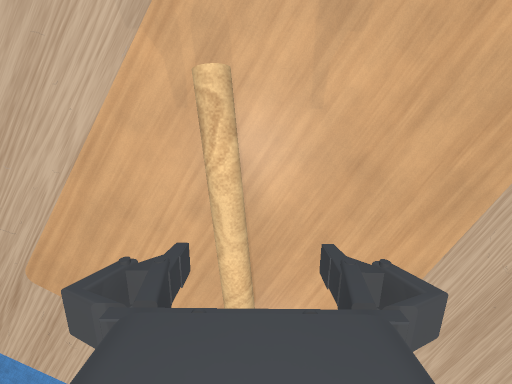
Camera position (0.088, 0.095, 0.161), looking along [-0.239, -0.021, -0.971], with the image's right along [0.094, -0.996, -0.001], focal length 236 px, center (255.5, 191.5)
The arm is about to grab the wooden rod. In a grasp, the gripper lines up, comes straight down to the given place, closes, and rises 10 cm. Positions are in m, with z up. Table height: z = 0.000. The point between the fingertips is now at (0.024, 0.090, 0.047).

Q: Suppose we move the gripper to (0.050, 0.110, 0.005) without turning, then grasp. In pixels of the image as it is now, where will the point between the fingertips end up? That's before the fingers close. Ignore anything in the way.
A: (229, 189)

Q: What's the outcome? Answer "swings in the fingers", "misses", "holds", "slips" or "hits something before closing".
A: holds
